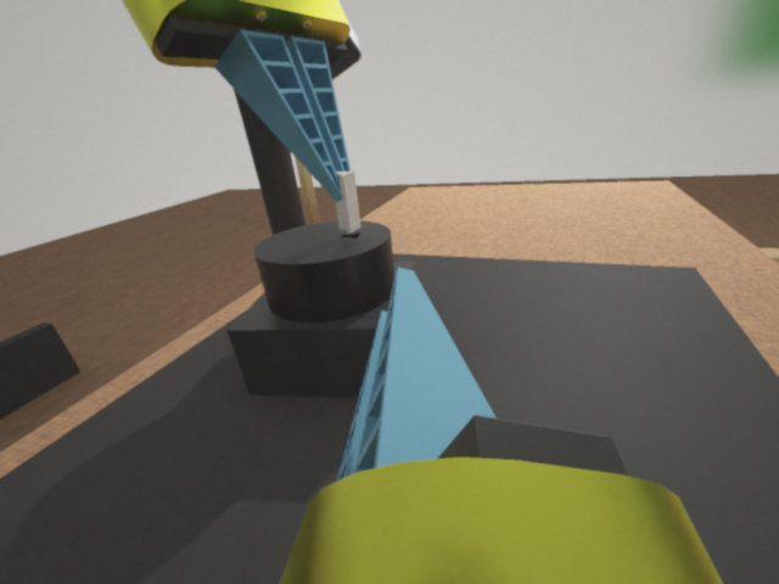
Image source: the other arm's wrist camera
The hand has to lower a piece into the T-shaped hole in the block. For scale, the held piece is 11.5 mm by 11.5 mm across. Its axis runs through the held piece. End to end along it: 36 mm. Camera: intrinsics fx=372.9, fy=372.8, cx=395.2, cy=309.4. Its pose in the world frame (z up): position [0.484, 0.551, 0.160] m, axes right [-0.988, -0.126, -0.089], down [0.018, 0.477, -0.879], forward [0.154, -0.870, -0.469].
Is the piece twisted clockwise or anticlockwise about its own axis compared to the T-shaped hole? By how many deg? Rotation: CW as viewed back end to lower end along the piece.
Hard to tell from this view: probably between 28 degrees clockwise and 5 degrees anticlockwise. A closer look or another angle would help.
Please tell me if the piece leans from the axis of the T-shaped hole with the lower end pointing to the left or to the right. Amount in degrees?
left, 1 degree
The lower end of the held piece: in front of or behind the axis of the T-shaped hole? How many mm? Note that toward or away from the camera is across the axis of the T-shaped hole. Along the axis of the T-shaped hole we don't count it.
Unclear from this view: probably between 4.0 mm in front and 8.0 mm behind. I'd look again from closer, or from another side.
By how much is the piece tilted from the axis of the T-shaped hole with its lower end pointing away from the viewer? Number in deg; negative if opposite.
5
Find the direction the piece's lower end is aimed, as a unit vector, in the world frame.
[0.04, -0.08, -1.00]
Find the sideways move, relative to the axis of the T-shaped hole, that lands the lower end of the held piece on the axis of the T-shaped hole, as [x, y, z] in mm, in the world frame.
[-0.4, 0.7, 0.0]
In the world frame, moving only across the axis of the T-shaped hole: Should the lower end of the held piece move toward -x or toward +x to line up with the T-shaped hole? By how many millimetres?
-x, 0.4 mm
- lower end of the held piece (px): [348, 228]
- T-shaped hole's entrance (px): [350, 235]
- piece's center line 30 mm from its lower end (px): [342, 182]
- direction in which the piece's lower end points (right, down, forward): [0.06, 0.84, 0.55]
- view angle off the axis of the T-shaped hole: 74 degrees
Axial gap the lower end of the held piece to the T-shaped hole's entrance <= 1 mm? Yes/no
no
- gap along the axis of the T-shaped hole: 4.6 mm
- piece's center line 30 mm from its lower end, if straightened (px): [341, 181]
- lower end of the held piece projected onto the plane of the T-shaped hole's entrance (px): [349, 235]
